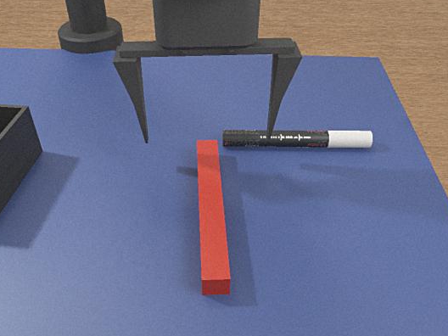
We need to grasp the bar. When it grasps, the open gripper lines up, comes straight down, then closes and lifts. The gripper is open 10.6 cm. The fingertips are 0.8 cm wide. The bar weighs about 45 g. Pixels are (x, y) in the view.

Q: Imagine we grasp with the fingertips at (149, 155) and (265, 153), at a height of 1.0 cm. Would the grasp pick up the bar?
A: Yes
